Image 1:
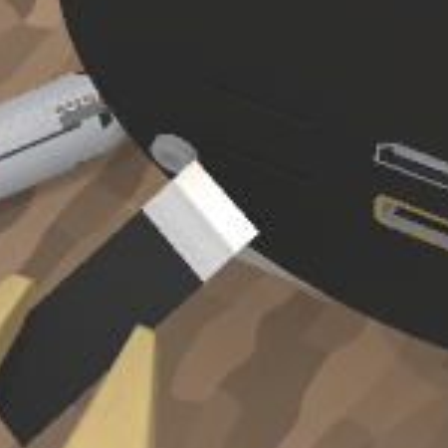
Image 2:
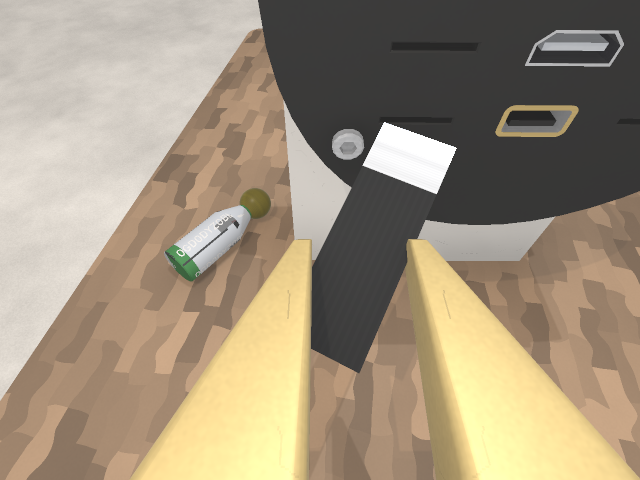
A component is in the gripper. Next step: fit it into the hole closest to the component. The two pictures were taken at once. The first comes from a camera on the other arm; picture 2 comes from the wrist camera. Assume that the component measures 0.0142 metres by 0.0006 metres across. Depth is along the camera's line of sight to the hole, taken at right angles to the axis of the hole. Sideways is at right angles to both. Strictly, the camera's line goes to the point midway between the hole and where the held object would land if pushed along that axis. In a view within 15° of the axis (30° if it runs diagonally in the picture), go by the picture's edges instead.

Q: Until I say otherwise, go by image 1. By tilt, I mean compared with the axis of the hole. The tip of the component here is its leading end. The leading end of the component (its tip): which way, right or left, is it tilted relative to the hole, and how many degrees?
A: Right, 18.1°
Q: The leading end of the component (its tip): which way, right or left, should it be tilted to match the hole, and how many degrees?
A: Left, 18.1°
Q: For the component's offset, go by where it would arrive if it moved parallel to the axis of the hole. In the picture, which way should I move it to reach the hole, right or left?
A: right
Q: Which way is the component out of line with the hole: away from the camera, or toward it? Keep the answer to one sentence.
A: It is out of line toward the camera.
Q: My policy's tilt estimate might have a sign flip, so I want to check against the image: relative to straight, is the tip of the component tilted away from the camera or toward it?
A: The tip is tilted toward the camera.
